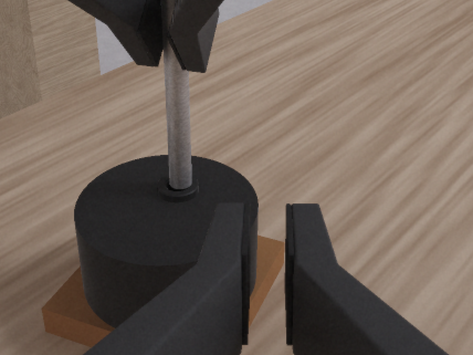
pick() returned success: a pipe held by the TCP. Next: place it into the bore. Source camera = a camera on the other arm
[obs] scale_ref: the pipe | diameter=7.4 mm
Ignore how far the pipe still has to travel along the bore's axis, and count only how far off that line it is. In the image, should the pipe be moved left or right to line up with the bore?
Left
